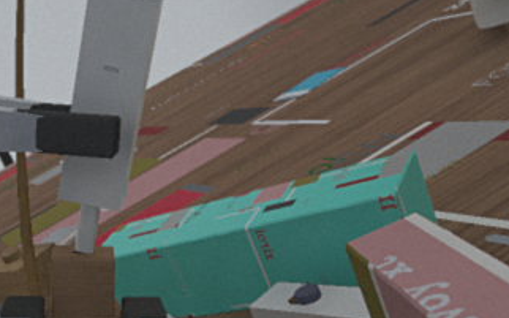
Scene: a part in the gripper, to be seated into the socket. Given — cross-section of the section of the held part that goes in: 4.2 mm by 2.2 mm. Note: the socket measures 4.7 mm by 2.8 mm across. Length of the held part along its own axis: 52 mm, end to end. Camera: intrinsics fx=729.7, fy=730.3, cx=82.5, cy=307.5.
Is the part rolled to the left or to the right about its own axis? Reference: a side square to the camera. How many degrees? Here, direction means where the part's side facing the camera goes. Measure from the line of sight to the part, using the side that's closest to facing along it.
Can't tell exactly from this view: somewhere between 26° left and 13° right. A closer look or another angle would help.
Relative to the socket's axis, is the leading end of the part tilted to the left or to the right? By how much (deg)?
left, 9°
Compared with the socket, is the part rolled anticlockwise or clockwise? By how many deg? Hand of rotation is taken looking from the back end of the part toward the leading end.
Unclear from this view: somewhere between 30° clockwise and 8° anticlockwise. I'd look again from closer, or from another side.
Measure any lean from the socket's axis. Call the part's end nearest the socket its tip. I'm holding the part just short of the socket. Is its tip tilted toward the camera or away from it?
Away from the camera.
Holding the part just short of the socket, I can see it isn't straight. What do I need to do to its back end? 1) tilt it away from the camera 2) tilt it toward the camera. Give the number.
1
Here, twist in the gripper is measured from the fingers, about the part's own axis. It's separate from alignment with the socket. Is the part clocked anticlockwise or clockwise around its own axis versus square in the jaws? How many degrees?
Unclear from this view: probably between 14° clockwise and 25° anticlockwise. A closer look or another angle would help.
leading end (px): [83, 250]
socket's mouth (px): [83, 251]
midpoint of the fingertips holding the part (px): [123, 131]
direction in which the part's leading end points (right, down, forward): [-0.16, 0.89, 0.42]
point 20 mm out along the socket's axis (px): [83, 158]
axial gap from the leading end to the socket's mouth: 1 mm
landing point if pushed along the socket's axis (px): [83, 253]
